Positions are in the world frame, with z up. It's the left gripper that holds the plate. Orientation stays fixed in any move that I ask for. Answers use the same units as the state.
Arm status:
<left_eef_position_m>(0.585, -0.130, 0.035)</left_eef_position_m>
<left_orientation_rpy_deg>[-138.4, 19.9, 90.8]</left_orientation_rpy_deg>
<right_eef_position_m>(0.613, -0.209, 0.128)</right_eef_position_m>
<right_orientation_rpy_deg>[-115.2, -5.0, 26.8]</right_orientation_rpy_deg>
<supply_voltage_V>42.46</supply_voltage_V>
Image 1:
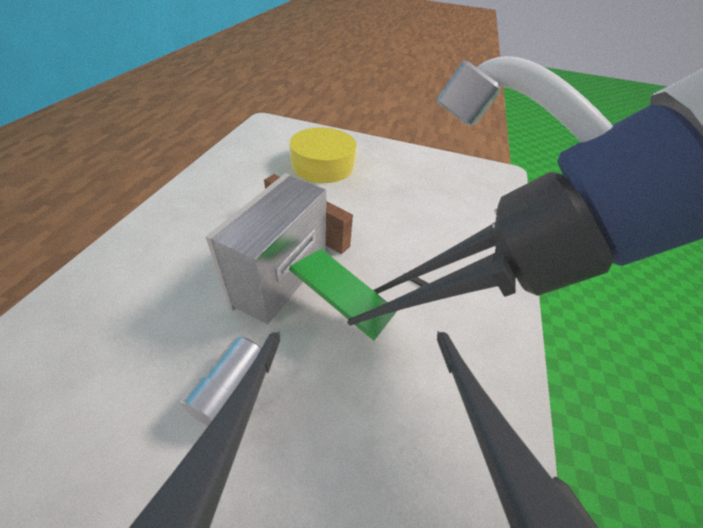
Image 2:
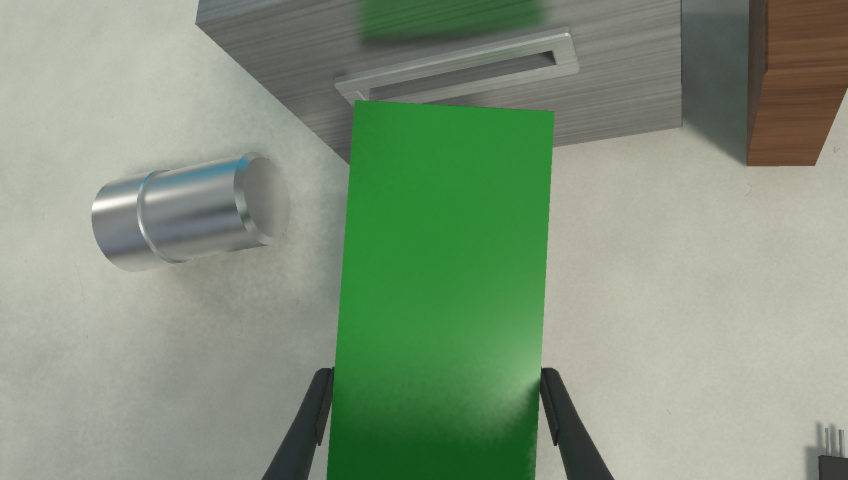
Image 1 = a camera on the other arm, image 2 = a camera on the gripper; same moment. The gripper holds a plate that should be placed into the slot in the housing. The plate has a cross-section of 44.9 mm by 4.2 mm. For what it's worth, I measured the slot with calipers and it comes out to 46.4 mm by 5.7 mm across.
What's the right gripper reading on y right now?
-0.209
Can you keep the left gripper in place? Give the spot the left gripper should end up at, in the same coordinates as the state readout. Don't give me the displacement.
(0.585, -0.130, 0.035)
